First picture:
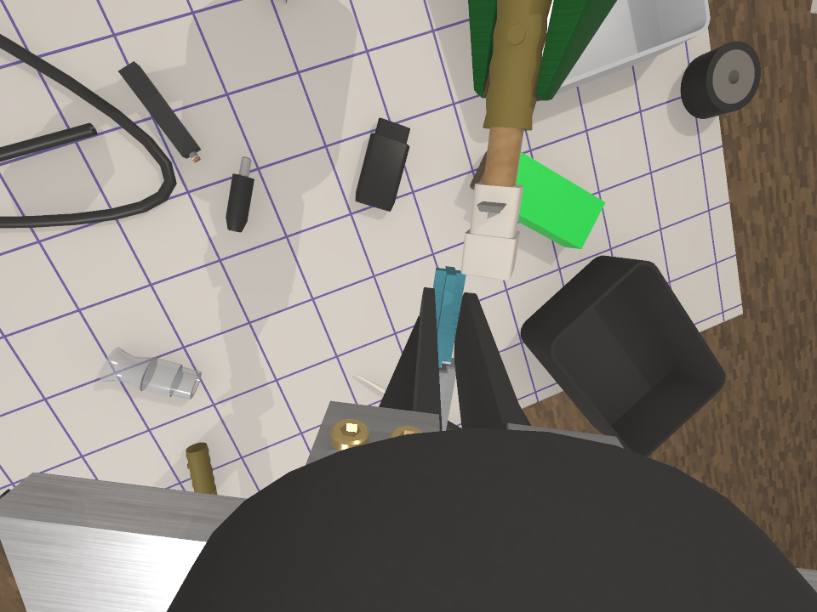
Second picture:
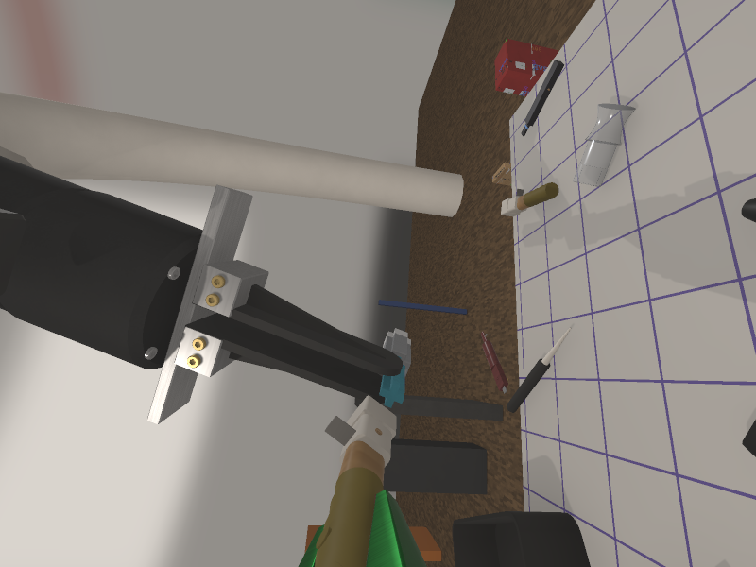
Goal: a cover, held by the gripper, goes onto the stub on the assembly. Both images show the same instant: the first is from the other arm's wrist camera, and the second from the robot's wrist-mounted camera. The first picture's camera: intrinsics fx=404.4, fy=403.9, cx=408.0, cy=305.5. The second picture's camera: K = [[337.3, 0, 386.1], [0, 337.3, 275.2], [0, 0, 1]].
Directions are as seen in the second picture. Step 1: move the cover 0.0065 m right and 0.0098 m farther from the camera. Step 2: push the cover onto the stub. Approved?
Not yet. That move goes the wrong way. Swing the cover's rear end 3° farther from the camera, pivoting on its leading end. Turn it 17° counterclockwise, as seen from its rear end. Shift the cover 0.0065 m right and 0.0098 m closer to the camera. Then slide it straight on.
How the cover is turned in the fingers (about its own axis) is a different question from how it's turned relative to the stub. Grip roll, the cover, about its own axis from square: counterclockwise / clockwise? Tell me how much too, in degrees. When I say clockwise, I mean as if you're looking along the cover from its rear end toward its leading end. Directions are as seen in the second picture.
Counterclockwise, 19°
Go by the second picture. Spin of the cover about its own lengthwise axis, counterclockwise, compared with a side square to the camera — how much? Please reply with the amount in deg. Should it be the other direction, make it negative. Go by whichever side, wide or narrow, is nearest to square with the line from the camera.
-28
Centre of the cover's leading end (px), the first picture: (488, 271)
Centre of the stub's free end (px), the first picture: (451, 270)
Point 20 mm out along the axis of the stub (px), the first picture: (461, 207)
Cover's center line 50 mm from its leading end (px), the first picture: (512, 90)
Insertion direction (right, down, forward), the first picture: [-0.12, 0.92, 0.36]
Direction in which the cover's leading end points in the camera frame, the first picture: [-0.06, 0.93, 0.36]
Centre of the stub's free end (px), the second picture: (391, 396)
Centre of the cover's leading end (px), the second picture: (371, 419)
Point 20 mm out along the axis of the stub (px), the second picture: (389, 423)
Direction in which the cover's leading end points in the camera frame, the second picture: [0.04, -0.06, 1.00]
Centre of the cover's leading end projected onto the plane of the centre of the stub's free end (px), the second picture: (372, 416)
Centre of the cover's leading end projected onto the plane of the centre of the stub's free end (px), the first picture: (486, 278)
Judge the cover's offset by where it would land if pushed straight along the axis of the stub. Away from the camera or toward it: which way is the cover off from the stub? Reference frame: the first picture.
toward
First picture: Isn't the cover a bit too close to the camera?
Yes
